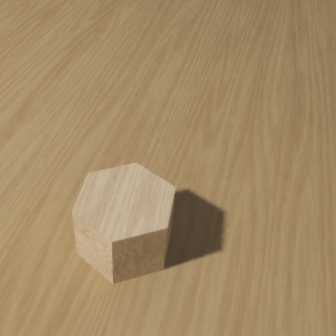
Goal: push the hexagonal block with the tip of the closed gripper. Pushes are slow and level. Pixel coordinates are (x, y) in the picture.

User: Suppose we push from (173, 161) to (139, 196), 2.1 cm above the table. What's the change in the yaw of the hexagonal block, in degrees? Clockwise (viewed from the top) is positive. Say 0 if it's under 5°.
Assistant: 0
